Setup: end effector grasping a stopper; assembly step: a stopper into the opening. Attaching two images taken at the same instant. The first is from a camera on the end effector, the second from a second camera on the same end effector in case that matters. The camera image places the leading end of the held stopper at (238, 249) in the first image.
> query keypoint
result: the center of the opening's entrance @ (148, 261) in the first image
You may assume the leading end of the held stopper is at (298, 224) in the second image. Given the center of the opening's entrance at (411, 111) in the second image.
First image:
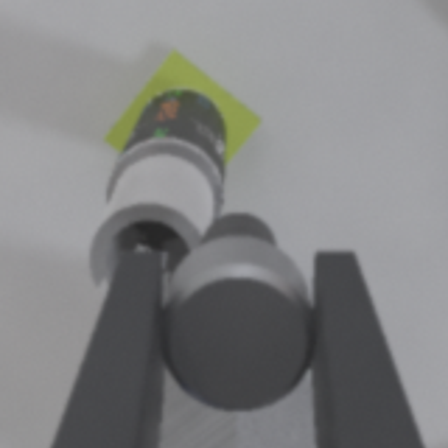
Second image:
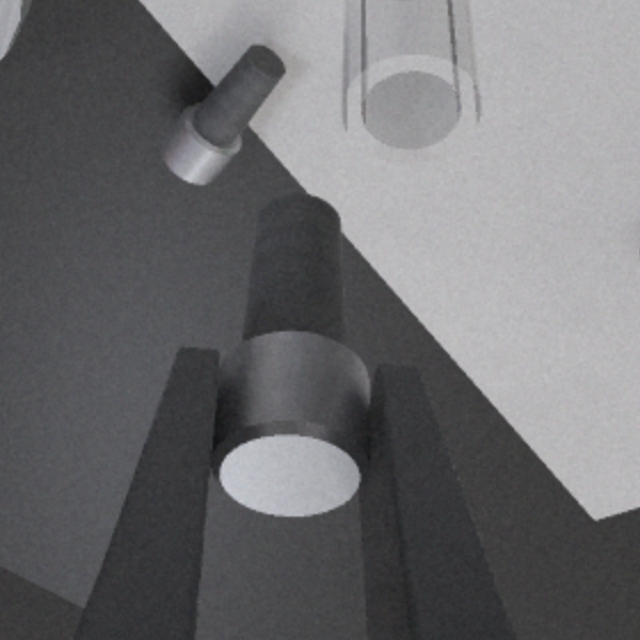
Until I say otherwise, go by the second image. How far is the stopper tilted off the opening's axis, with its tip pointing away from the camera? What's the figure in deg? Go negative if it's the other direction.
0.0
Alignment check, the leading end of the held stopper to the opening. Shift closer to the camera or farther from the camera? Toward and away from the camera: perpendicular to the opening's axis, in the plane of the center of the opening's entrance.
closer
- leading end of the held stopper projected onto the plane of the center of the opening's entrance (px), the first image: (238, 221)
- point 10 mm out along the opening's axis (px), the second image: (413, 165)
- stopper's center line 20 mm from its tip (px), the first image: (238, 295)
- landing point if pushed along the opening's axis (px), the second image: (302, 138)
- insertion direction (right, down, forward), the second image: [0.05, -0.74, 0.67]
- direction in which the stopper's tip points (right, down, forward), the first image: [0.03, -0.23, 0.97]
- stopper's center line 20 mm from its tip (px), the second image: (294, 354)
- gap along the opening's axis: 15.5 mm
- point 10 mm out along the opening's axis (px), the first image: (143, 281)
